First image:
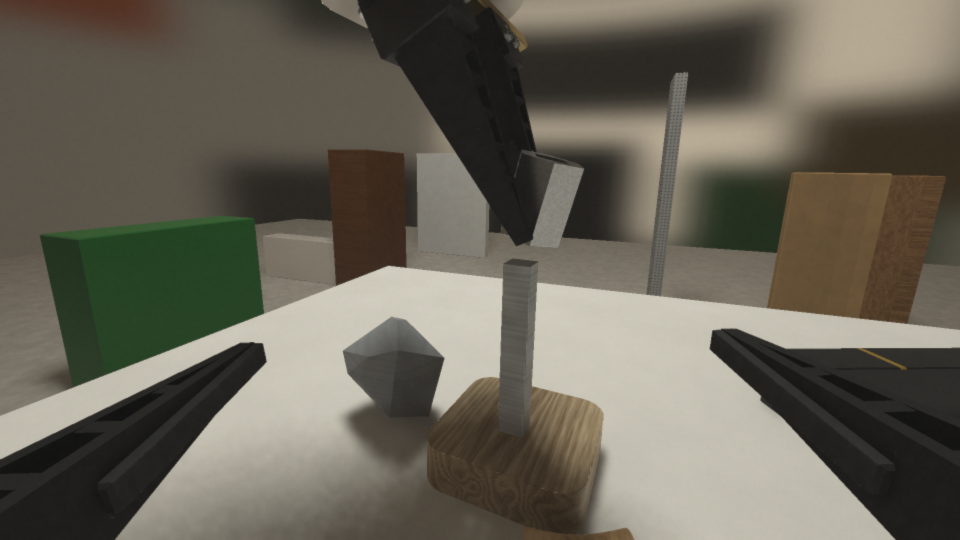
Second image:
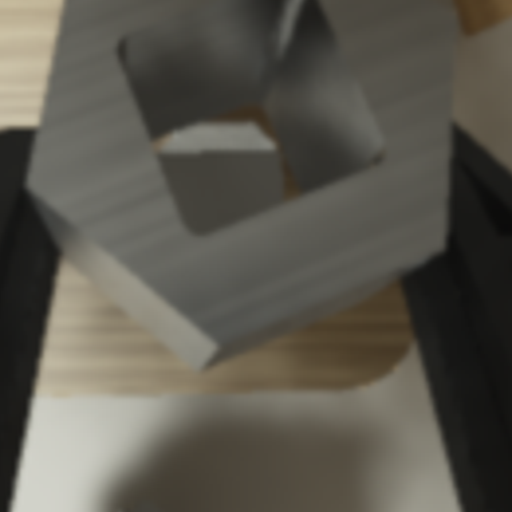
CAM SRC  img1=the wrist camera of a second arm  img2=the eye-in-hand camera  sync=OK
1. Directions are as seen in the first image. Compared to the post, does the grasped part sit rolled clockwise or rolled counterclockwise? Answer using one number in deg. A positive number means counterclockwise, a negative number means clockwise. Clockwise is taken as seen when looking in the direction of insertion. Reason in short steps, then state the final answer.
Across its leading end, its midline runs from (500, 228) to (556, 242)
Matched to the post, that would run from (503, 226) to (555, 245)
So it's rolled about 20° counterclockwise
Answer: +20
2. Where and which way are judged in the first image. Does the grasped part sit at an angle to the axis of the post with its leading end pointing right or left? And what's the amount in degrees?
13 degrees left
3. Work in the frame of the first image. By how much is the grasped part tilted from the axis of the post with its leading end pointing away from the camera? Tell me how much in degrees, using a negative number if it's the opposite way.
+8
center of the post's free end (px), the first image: (521, 262)
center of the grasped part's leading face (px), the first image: (528, 235)
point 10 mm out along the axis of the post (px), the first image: (522, 232)
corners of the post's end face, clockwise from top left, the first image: (502, 263), (512, 258), (538, 261), (530, 267)
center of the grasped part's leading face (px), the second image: (220, 196)
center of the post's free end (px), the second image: (218, 217)
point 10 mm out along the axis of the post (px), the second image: (218, 234)
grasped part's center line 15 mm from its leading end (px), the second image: (235, 146)
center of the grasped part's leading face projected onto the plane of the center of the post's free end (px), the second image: (220, 184)
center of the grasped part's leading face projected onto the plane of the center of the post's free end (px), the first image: (527, 263)
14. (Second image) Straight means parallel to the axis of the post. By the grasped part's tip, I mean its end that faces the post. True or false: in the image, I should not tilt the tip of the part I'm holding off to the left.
True
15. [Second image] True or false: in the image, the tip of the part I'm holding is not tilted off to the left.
False
